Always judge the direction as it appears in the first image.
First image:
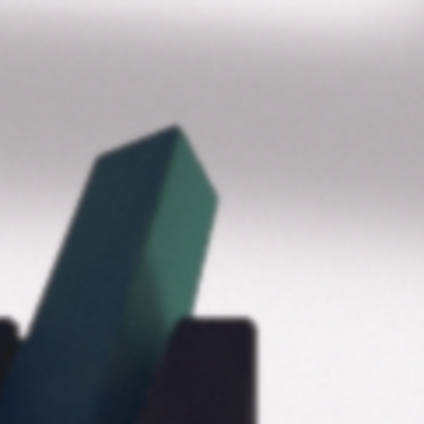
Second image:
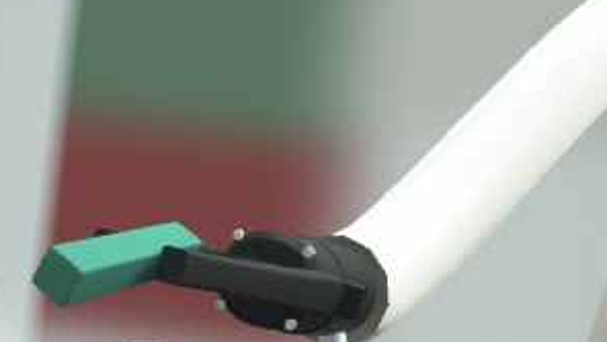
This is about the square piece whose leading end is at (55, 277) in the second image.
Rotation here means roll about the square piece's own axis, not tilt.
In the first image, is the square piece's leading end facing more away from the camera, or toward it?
away
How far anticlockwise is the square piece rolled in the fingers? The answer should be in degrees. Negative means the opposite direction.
24
